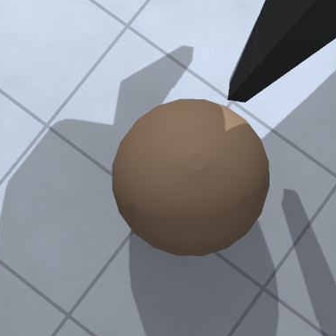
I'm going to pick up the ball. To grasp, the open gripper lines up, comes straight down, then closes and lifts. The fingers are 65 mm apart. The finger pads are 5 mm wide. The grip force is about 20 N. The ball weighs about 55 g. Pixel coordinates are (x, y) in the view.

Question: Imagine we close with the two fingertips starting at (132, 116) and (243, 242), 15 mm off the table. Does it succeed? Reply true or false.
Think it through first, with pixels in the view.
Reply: Way in: clear.
The fingers overlap it by 41 mm from their tips.
Width at the pads: 55 mm
Once gripped, the pads press on it head-on.
Weight: about 55 g
Center of mass: (189, 178), 2 mm horizontally from the middle of where it's gripped
The pads can hold that.
Answer: true
